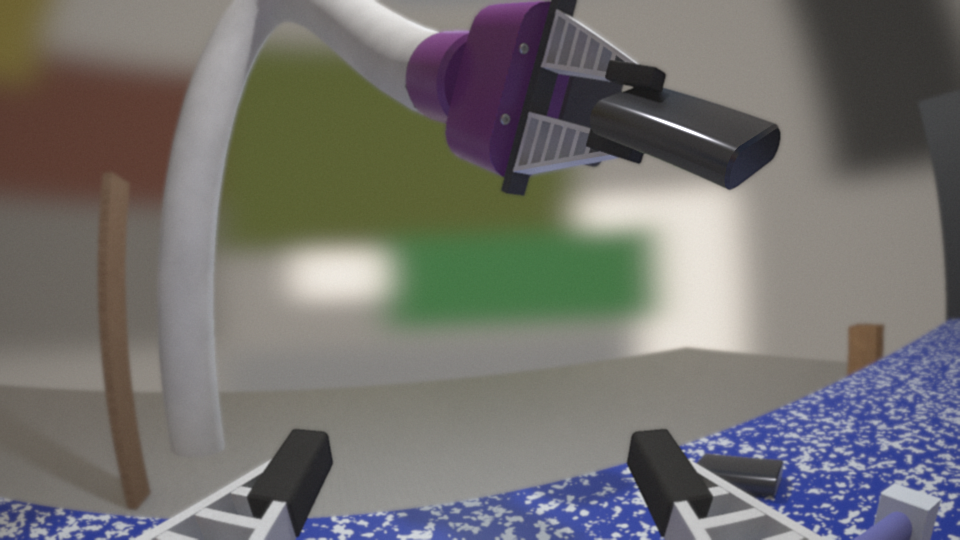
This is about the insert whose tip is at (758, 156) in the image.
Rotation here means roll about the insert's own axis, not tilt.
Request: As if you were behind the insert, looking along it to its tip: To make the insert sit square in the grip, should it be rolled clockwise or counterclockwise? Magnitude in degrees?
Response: counterclockwise, 31.6 degrees
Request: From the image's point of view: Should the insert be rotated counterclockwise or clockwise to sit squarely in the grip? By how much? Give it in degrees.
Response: clockwise, 31.6 degrees
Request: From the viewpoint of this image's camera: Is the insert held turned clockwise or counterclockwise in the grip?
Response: counterclockwise
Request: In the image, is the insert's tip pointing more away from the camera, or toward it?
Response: toward
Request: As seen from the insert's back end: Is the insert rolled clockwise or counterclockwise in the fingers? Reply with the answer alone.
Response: clockwise
